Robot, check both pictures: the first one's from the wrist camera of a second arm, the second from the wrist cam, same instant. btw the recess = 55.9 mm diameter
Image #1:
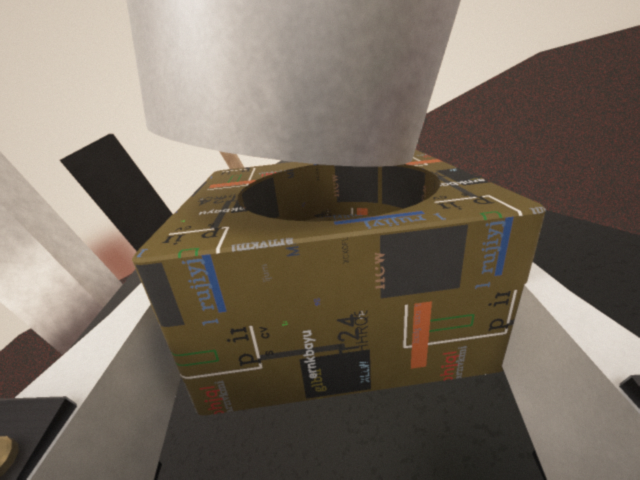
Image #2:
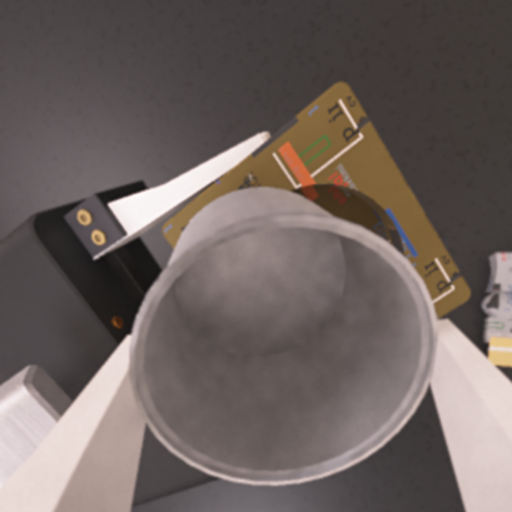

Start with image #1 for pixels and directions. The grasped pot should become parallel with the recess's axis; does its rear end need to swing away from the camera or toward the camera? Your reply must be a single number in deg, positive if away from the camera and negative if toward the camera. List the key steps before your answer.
If it were straight, the grasped pot would be seen about 83° from end-on
It's seen about 84° from end-on
Its rear end leans 84 - 83 = 1° away from the camera, so its leading end points toward the camera
Answer: -1

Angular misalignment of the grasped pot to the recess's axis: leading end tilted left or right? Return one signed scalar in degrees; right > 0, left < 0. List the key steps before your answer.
Leading end at [287, 138]
20 mm back along its center line: [296, 28]
If it were straight, that would be at [272, 27]
The difference has a component of 23.1 px right
At about 5.29 px/mm, that's 23.1 / 5.29 = 4.4 mm
Its rear end leans asin(4.4 / 20) = 13° that way, so its leading end points left
Answer: -13

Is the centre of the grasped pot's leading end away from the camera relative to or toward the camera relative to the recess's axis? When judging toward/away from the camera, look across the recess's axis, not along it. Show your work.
Leading end at [287, 138], recess at [336, 182]
Gap along the axis ≈ 15.4 mm
Pushed straight in, it lands at [296, 205]
Its miss has a component of 18.2 px toward the camera
Scale that way ≈ 1.14 px/mm
Offset = 18.2 / 1.14 = 16.0 mm
Answer: toward

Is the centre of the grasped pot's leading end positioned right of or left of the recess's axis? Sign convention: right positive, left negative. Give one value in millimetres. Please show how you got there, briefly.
Leading end at [287, 138], recess at [336, 182]
Gap along the axis ≈ 15.4 mm
Pushed straight in, it lands at [296, 205]
Its miss has a component of 41.2 px left
Scale that way ≈ 3.8 px/mm
Offset = 41.2 / 3.8 = 10.8 mm
Answer: -10.8
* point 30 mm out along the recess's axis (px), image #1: [327, 62]
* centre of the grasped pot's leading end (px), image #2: [261, 280]
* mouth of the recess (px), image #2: [320, 273]
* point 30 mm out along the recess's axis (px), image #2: [330, 292]
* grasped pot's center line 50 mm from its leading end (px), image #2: [286, 365]
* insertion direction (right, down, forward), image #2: [0.02, -0.34, 0.94]
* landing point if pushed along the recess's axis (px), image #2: [263, 271]

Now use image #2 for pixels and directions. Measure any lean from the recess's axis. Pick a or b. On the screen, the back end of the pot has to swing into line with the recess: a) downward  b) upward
b
